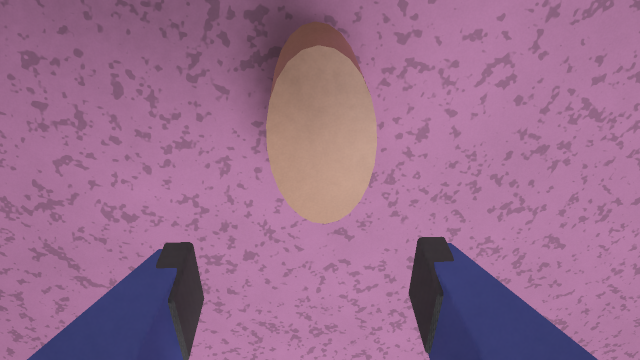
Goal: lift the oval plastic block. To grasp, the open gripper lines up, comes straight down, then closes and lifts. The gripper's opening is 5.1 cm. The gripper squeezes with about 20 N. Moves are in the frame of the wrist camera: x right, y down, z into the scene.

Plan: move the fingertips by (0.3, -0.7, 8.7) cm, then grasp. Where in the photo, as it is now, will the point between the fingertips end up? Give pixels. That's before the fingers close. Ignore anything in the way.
(320, 213)

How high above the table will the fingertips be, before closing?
1.7 cm

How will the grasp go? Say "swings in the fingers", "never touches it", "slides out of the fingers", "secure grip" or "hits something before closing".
slides out of the fingers

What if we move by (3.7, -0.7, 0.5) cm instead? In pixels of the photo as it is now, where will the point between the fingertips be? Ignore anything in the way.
(456, 236)

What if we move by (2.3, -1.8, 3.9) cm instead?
(379, 188)

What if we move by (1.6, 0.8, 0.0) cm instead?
(375, 303)

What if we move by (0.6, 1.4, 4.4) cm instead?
(329, 281)

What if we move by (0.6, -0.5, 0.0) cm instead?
(330, 250)

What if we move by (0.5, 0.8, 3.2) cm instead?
(325, 272)
